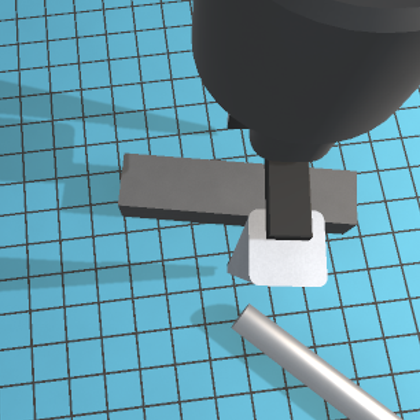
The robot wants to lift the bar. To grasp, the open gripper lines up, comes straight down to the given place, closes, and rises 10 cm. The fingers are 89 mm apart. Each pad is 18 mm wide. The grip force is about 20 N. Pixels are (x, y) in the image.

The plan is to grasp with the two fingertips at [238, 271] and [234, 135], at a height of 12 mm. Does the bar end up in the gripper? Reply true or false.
true
